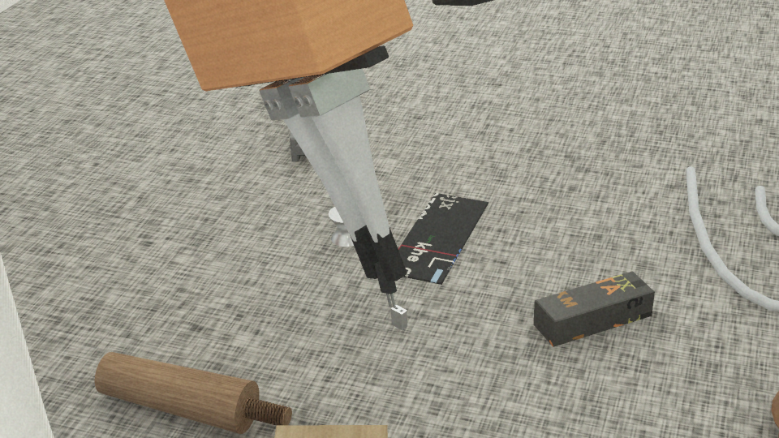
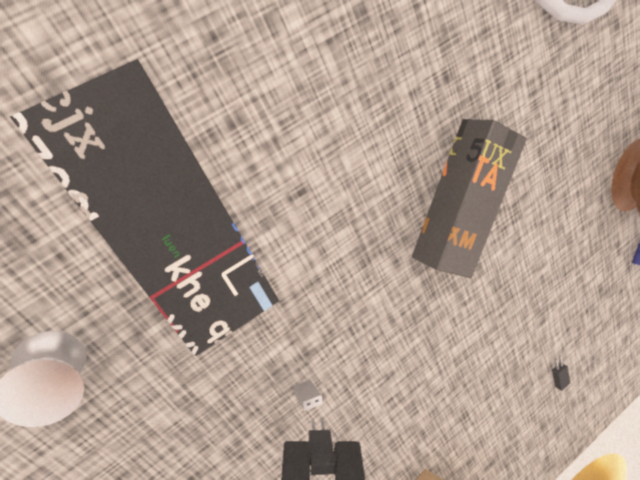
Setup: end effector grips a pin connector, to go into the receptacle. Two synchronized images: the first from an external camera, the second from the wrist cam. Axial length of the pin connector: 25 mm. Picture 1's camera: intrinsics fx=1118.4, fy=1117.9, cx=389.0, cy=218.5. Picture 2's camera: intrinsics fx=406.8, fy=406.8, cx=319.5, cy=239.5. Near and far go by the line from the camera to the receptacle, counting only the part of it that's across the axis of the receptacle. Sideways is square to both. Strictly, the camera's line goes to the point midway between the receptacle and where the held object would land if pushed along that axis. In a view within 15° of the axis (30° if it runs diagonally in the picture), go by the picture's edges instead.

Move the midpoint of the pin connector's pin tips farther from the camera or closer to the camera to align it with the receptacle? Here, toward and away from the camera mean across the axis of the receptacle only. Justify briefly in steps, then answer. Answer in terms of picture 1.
Picture 1: tip at (392, 307), receptacle at (399, 309)
Picture 2: tip at (317, 418), receptacle at (312, 402)
Let g be the gap along the axis, d the offset away from picture 1's camera, and s the offset to the right in picture 1
s ≈ -3.3 mm
In picture 1 it looks 1.2 mm out along the axis: 0.79 g + 0.61 d = 1.2
In picture 2 it looks 5.7 mm out along the axis: 0.71 g - 0.66 d - 0.26 s = 5.7
Solving: g = 3.9 mm, d = -3.1 mm
Final answer: Farther
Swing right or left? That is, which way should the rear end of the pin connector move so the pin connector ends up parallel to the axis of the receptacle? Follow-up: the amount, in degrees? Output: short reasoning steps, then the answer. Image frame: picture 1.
Tip at (392, 307)
10 mm back along its center line: (388, 289)
If it were straight, that would be at (392, 291)
The difference has a component of 3.6 px left
At about 1.93 px/mm, that's 3.6 / 1.93 = 1.9 mm
Its rear end leans asin(1.9 / 10) = 11° that way, so its tip points right
Final answer: Right, 11°
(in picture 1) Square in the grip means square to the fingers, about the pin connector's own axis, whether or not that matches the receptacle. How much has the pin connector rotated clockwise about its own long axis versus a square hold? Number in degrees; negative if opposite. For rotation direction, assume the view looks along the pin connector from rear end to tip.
-1
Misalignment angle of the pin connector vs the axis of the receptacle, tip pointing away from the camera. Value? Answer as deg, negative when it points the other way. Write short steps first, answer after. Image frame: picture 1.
If it were straight, the pin connector would be seen about 53° from end-on
It's seen about 71° from end-on
Its rear end leans 71 - 53 = 18° farther from the camera, so its tip points closer to the camera
Final answer: -18
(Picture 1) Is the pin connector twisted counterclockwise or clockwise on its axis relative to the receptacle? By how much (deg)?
Clockwise, 7°
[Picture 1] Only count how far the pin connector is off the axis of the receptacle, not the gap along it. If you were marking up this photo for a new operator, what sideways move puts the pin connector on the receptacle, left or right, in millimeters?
Right, 3.3 mm
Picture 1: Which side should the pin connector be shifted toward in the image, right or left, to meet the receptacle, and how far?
Right, 3.3 mm
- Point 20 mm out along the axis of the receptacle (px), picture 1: (398, 278)
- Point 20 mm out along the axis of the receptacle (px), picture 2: (336, 438)
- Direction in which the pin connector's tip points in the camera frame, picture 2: [-0.08, -0.24, 0.97]
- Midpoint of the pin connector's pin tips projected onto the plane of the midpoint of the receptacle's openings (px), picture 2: (313, 412)
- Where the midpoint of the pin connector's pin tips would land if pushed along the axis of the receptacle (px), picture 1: (392, 313)
